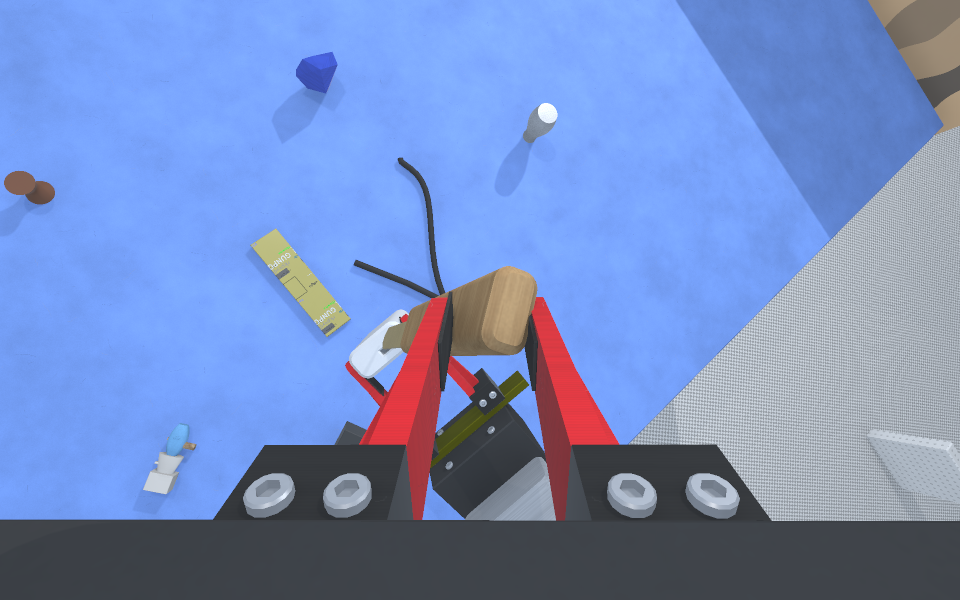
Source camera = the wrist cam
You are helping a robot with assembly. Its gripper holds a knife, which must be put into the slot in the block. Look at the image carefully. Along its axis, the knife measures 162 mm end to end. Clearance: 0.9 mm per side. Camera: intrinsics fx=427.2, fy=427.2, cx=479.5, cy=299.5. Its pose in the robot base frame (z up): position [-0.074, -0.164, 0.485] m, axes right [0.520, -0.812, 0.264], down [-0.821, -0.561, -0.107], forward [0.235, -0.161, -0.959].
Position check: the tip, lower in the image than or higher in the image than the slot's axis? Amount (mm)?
higher, 4 mm
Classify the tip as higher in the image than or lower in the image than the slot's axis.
higher
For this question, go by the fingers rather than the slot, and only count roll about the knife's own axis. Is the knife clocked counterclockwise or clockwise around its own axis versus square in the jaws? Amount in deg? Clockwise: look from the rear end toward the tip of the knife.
clockwise, 15°
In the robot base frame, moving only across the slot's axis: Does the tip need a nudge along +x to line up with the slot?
no
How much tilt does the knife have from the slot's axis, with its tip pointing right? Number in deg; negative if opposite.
-17
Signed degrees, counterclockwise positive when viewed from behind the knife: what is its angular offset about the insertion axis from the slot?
+32
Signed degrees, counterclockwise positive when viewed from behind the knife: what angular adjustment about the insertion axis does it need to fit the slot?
-32
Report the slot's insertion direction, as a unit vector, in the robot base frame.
[0.25, -0.02, -0.97]
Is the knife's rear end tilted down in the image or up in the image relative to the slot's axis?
up
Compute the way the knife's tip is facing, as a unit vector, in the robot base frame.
[-0.09, 0.10, -0.99]
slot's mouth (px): [390, 345]
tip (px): [384, 338]
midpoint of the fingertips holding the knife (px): [487, 311]
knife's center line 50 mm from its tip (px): [403, 334]
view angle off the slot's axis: 12°
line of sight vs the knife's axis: 10°
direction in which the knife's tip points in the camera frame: [-0.39, 0.13, 0.91]
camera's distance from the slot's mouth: 25.4 cm
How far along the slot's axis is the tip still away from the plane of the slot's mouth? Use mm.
Hard to tell from nearly end-on: about 0 to 19 mm. A side view would help.
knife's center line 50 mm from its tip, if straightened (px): [371, 358]
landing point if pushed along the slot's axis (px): [384, 338]
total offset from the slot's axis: 5 mm
